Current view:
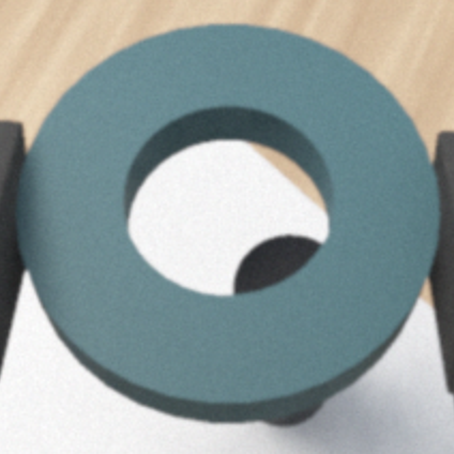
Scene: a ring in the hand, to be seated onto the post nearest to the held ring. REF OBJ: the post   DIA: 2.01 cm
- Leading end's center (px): (228, 227)
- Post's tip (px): (291, 287)
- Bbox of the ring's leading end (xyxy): [28, 62, 427, 422]
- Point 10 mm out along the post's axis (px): (293, 264)
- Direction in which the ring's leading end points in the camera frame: [-0.02, 0.47, 0.88]
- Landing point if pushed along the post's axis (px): (231, 301)
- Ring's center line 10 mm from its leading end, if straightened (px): (227, 196)
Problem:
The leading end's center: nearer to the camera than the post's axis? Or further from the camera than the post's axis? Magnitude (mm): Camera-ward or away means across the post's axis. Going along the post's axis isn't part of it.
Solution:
3.0 mm nearer
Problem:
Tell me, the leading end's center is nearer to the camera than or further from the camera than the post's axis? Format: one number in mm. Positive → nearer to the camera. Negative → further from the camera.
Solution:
3.0
